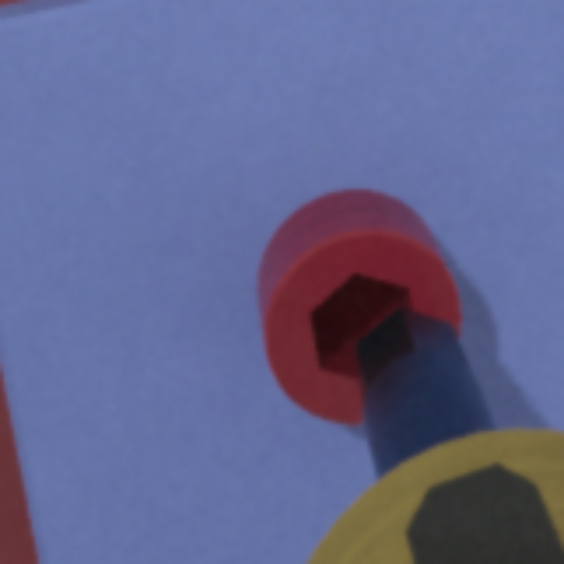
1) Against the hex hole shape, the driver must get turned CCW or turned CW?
CCW
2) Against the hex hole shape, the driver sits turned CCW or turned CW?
CW
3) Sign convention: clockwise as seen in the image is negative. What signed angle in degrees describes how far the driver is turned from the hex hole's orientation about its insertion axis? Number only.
-3
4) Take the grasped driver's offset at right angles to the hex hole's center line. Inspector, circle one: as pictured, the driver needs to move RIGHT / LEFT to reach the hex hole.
Left
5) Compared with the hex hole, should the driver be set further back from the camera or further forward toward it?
Further forward
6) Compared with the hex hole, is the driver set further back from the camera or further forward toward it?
Further back
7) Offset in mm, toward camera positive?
-3.0 mm
